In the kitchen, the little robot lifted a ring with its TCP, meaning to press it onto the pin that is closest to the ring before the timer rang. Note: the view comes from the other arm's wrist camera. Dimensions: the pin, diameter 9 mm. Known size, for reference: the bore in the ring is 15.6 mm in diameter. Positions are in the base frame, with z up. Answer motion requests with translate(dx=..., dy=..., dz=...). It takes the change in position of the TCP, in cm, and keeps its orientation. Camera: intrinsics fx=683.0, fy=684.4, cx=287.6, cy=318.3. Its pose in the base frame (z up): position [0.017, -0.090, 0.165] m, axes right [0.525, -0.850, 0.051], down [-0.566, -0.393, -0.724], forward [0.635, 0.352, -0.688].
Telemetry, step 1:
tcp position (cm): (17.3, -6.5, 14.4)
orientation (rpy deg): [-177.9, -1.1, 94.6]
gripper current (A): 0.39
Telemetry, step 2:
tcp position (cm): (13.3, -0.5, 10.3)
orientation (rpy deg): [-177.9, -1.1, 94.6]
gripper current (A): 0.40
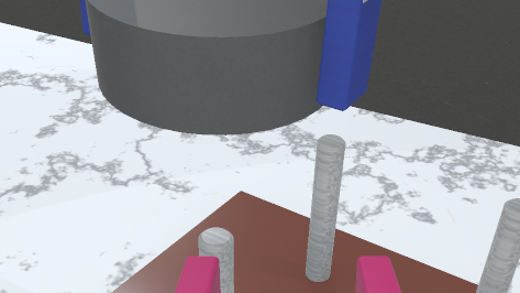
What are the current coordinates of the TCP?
(13.3, -0.5, 10.3)

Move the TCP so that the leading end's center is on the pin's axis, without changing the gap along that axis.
translate(dx=-0.3, dy=0.0, dz=0.0)
